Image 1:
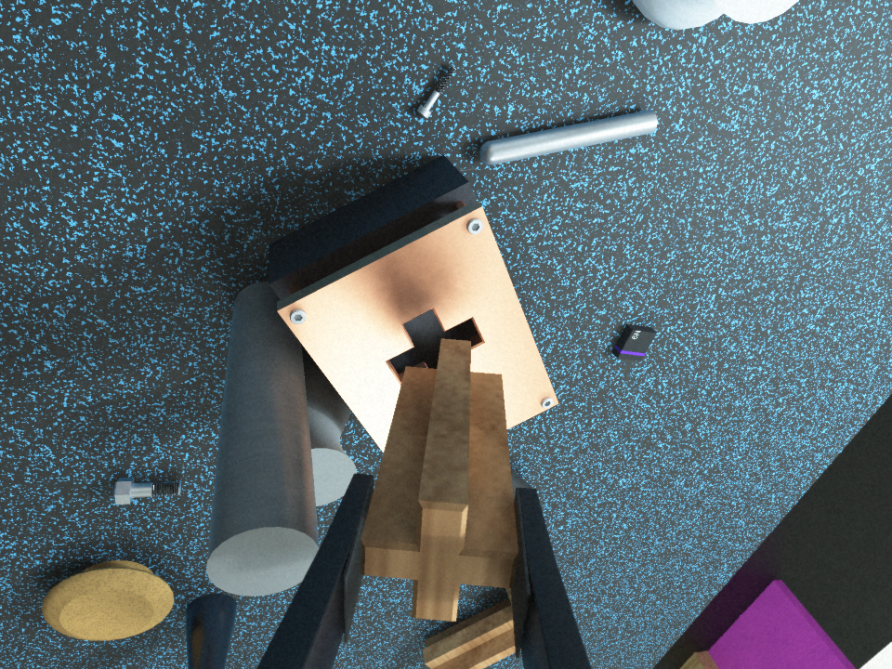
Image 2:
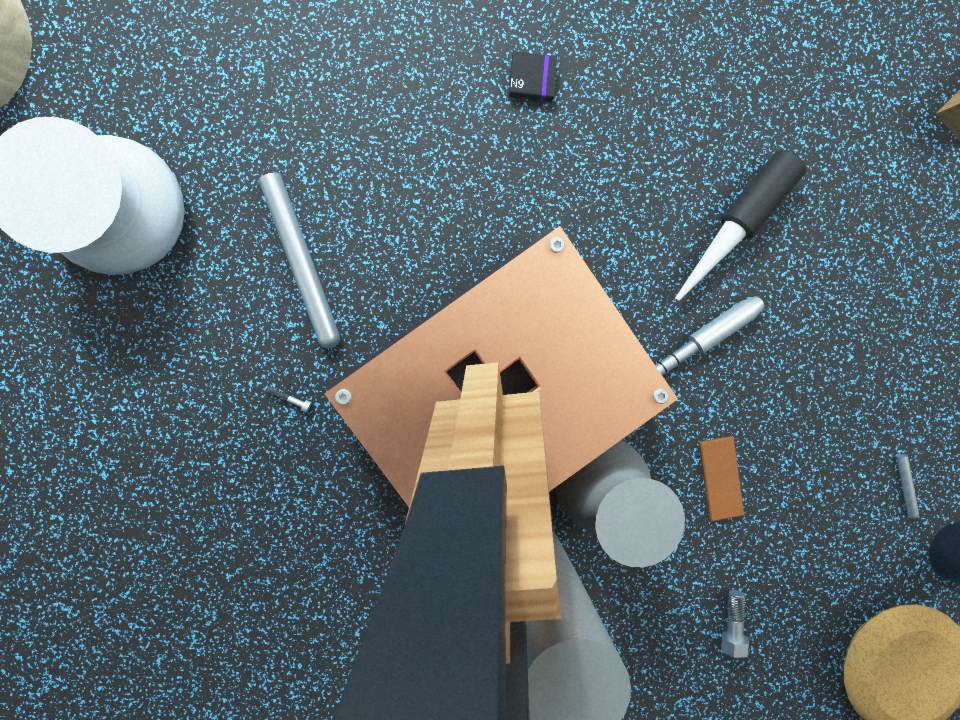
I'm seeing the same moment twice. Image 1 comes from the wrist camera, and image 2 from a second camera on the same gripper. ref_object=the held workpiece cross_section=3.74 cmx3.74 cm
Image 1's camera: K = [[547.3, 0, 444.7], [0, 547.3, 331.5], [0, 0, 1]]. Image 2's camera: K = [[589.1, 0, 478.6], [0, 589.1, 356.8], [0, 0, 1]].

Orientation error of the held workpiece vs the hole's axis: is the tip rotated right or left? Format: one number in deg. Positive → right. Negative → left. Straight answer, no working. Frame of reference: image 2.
+6
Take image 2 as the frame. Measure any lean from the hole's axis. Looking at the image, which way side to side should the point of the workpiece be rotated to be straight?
Left
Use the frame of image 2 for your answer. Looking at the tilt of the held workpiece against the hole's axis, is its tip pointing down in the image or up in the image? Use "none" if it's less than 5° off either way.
Up
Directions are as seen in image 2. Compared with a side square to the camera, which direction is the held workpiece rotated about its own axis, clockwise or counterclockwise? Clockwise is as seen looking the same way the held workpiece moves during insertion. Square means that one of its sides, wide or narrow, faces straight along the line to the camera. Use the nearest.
Counterclockwise
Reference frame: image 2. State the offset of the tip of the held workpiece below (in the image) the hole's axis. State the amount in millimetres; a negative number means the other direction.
-0.6
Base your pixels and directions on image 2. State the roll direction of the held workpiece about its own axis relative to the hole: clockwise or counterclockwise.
Clockwise
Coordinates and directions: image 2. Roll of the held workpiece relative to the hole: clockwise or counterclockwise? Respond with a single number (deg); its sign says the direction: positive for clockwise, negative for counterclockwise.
+27
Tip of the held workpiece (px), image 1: (452, 381)
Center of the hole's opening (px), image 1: (436, 351)
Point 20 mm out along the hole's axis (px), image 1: (448, 380)
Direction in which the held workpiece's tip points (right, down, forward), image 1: [0.05, -0.39, 0.92]
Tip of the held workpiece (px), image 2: (489, 409)
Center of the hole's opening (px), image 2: (489, 401)
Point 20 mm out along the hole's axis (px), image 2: (493, 409)
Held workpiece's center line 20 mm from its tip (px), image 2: (487, 437)
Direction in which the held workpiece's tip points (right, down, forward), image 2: [0.05, -0.39, 0.92]
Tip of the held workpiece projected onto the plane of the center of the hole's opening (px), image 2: (484, 400)
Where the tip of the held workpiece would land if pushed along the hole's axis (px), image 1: (438, 348)
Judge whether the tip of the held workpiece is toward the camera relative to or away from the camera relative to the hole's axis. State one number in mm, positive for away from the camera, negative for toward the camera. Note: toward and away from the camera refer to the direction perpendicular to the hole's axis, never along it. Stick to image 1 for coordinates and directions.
-1.1
